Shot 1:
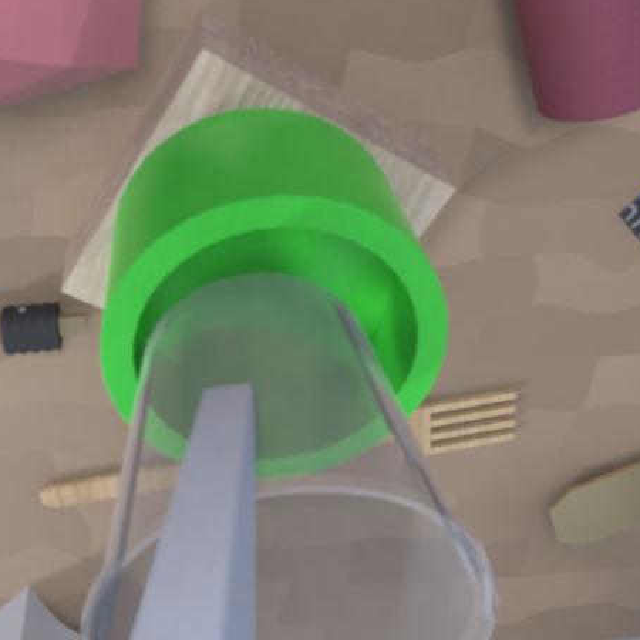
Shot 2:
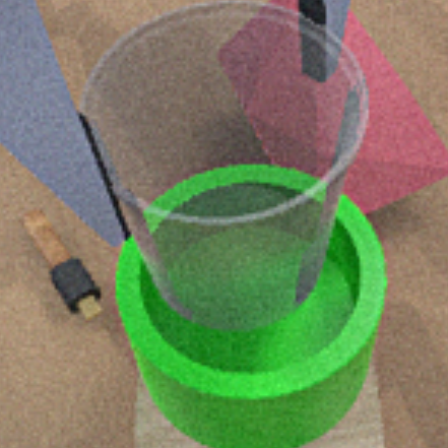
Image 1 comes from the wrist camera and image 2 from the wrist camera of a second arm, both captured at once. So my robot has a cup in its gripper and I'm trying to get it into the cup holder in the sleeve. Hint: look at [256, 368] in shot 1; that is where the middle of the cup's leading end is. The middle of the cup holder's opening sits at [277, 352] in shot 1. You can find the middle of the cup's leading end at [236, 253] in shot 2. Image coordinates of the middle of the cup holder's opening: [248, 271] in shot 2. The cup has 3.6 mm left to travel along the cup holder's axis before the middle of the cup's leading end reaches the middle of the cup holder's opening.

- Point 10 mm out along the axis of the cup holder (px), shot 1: [283, 386]
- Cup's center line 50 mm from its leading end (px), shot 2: [222, 118]
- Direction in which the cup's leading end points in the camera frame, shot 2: [0.09, 0.49, 0.87]
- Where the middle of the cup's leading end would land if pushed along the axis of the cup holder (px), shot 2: [236, 260]
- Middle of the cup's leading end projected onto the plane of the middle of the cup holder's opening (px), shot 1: [255, 357]

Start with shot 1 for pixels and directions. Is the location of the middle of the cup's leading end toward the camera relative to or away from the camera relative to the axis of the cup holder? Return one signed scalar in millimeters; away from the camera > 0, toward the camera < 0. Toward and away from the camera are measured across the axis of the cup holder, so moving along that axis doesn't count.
0.3

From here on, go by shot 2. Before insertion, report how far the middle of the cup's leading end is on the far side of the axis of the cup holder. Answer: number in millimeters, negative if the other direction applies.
3.3

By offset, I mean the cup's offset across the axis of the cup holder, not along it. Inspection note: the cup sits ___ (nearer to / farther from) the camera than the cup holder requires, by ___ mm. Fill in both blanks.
Farther from, 3.3 mm
